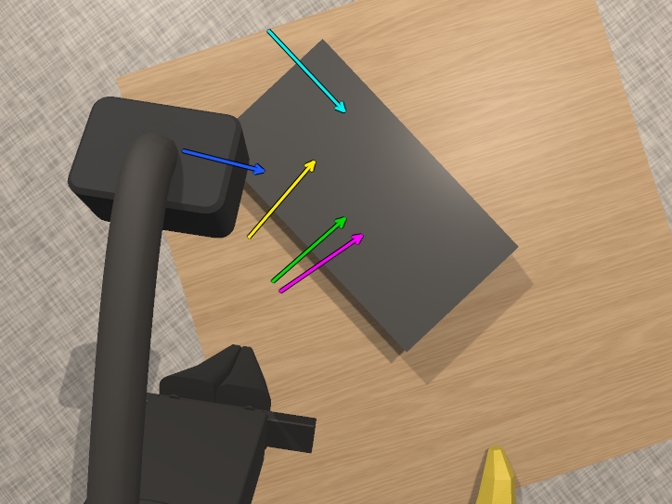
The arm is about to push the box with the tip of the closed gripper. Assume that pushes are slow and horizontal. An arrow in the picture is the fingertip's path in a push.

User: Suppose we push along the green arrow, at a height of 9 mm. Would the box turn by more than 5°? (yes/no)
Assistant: no
